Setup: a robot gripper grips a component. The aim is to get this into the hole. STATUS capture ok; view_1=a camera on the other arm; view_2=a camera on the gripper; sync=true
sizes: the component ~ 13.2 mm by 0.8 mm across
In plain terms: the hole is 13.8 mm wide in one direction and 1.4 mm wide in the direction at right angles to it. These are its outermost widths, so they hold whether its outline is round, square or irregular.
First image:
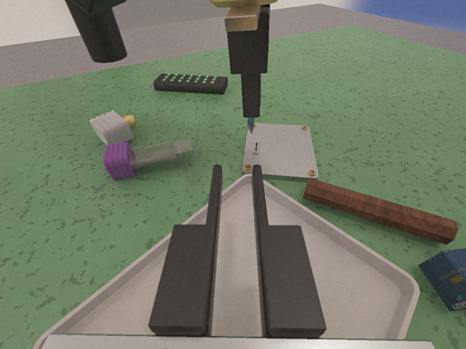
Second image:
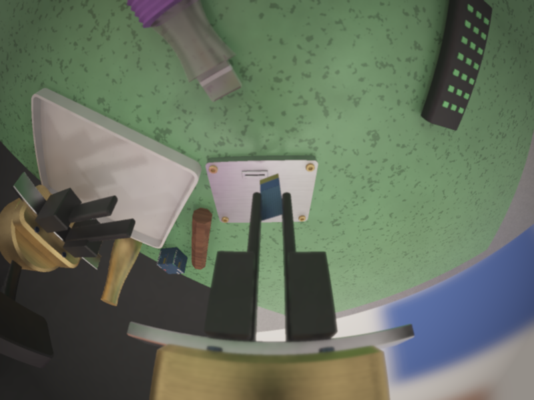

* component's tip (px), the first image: (249,130)
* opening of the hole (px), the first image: (256,146)
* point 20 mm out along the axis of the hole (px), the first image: (257,129)
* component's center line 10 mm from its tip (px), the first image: (251,121)
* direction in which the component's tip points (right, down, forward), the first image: [-0.08, 0.71, 0.70]
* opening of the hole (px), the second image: (254,175)
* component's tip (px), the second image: (269,177)
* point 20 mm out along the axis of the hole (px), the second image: (253,195)
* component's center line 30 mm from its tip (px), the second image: (272,215)
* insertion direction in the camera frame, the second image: [-0.01, -0.72, 0.69]
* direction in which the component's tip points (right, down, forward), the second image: [-0.06, -0.78, 0.62]
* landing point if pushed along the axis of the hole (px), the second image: (268,166)
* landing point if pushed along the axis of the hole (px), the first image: (249,140)

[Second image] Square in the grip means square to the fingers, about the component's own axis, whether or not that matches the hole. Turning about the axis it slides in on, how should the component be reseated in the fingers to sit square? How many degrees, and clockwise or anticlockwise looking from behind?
24 degrees clockwise

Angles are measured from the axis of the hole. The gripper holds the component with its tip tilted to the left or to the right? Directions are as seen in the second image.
The tip is tilted to the left.

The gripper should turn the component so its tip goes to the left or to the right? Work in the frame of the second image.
So the tip goes to the right.

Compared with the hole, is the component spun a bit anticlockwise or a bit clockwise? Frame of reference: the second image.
anticlockwise

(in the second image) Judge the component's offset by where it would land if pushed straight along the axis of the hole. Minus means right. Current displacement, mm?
-10 mm

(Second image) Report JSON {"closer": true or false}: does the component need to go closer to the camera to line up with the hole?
{"closer": false}

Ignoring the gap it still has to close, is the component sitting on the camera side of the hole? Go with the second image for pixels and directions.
Yes

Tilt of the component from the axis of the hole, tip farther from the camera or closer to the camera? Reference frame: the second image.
closer

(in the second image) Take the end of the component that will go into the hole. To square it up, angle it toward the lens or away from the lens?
Away from the lens
